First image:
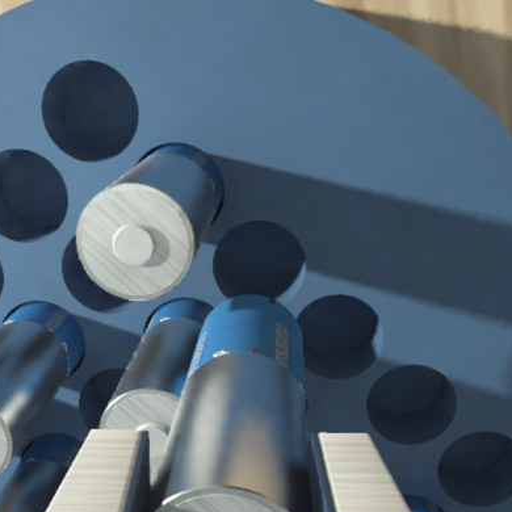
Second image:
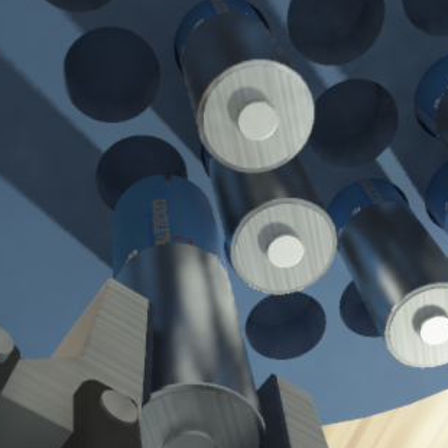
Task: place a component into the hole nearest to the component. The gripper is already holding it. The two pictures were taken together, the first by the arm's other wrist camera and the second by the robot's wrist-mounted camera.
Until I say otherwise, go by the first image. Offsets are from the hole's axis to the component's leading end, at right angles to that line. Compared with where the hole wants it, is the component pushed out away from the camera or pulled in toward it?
Pushed out
